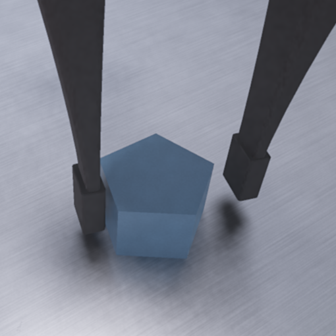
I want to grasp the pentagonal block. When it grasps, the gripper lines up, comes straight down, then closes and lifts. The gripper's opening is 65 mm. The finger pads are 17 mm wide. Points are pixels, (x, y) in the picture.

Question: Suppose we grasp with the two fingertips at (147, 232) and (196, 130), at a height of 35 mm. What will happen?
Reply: The fingers miss it, and close on air.
